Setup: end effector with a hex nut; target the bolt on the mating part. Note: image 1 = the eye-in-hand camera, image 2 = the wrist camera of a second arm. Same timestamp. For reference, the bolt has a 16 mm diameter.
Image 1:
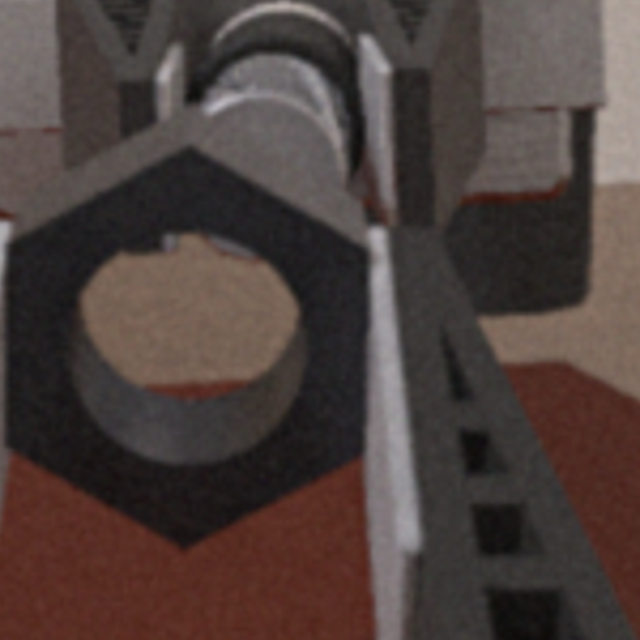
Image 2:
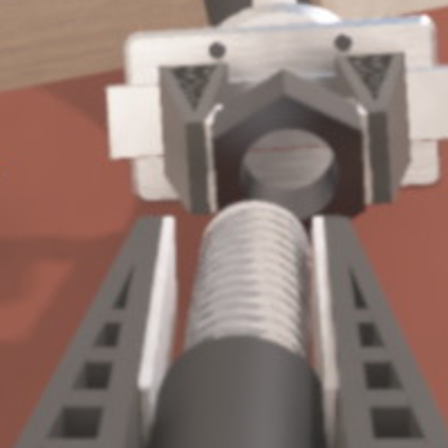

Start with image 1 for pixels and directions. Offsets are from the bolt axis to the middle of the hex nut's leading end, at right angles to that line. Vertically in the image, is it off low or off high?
Low

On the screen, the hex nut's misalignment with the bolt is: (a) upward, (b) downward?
(b) downward

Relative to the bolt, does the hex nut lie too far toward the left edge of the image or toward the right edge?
It lies too far toward the left edge.

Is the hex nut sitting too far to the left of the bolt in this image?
Yes

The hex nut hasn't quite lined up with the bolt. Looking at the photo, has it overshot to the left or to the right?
It has overshot to the left.

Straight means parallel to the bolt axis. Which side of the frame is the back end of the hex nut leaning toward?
Right

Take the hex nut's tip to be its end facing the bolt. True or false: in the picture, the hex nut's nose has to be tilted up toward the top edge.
False

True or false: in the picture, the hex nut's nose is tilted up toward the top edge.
True

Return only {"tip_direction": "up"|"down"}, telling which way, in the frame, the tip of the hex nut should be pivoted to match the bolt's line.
{"tip_direction": "down"}
